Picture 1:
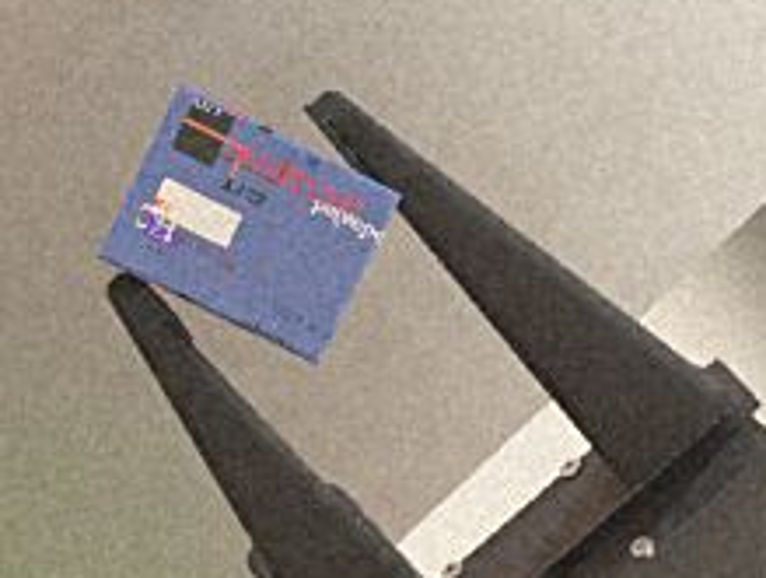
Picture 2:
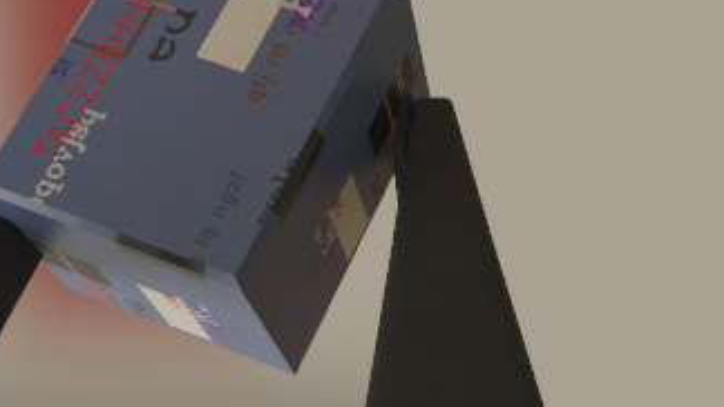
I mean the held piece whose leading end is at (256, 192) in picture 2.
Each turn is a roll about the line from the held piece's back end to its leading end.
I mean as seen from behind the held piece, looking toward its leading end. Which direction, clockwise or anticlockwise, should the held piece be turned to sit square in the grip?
Anticlockwise
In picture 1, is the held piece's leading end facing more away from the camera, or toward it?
Toward
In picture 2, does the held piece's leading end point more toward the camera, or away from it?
Away
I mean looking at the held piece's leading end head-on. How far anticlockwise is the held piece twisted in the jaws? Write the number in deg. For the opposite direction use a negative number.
23
